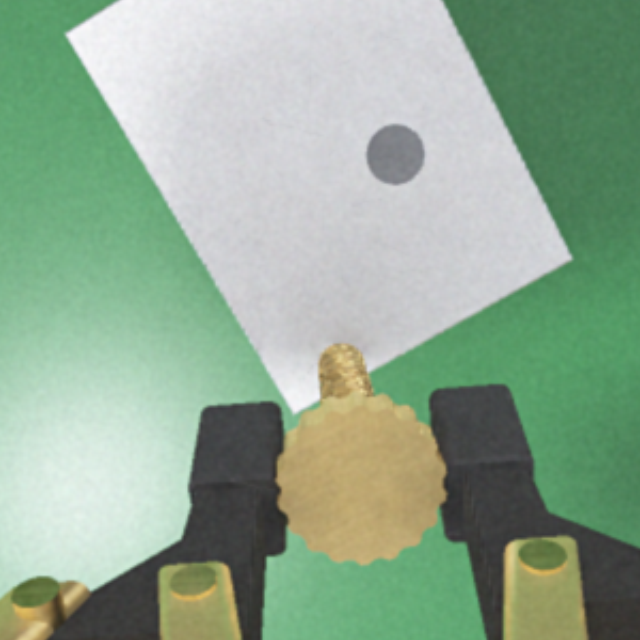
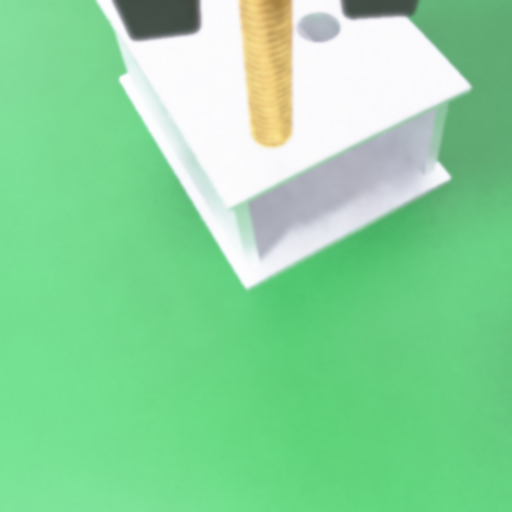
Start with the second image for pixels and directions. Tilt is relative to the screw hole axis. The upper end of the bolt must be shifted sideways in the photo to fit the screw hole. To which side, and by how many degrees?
Left, 2°
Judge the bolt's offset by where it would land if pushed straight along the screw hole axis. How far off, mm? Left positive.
10.0 mm
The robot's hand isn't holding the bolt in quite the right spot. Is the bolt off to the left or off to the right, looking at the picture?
It's off to the left.
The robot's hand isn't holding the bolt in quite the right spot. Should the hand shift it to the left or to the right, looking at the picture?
It should shift it to the right.
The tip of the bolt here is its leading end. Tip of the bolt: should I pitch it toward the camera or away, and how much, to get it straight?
Toward, 4°
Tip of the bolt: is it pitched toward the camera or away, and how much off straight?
Away, 4°
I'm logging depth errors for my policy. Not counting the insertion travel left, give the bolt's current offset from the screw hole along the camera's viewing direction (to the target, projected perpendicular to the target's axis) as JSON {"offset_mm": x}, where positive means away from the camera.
{"offset_mm": -32.7}
